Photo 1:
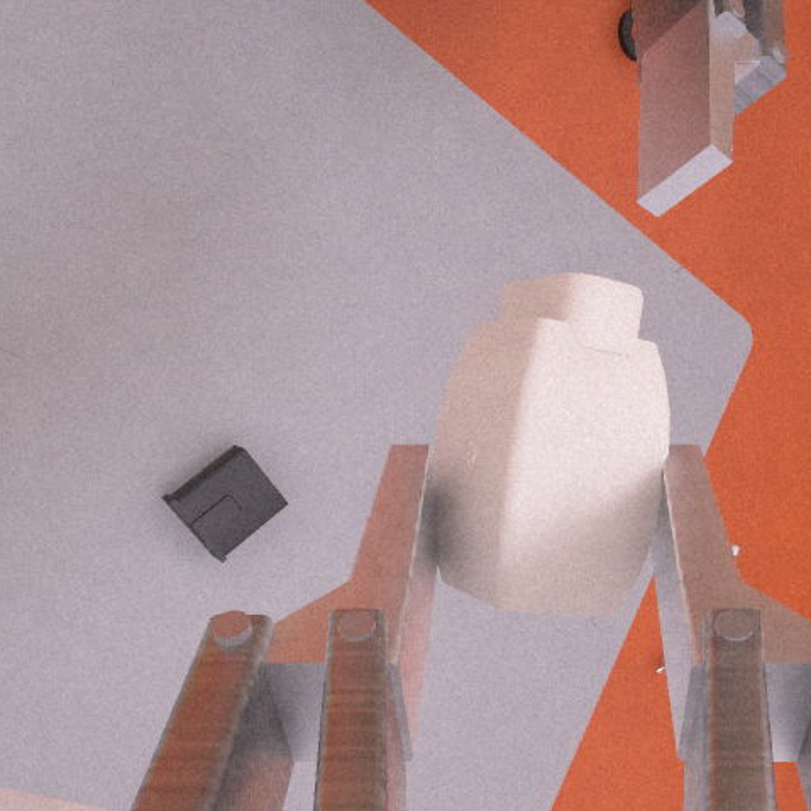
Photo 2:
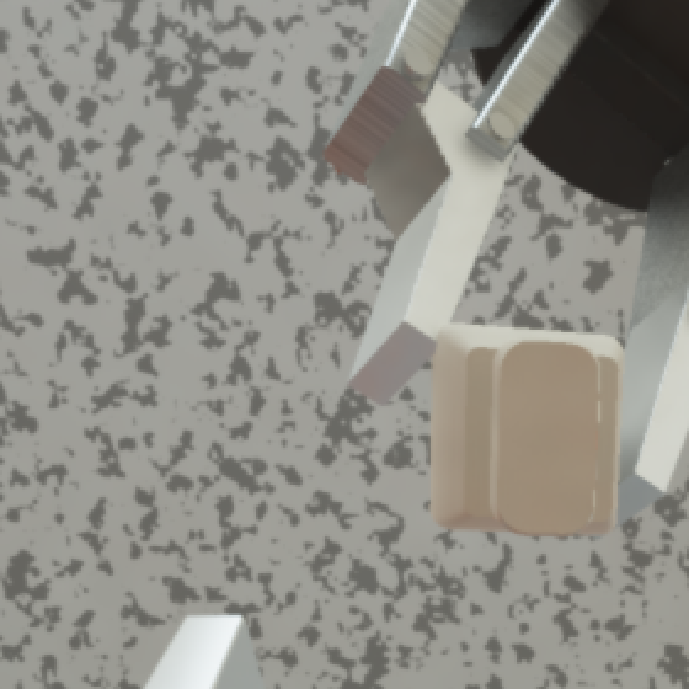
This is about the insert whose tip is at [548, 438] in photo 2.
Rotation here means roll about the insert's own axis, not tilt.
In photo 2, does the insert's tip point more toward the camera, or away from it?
toward
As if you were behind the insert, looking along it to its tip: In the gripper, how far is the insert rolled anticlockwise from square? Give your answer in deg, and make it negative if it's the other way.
-29
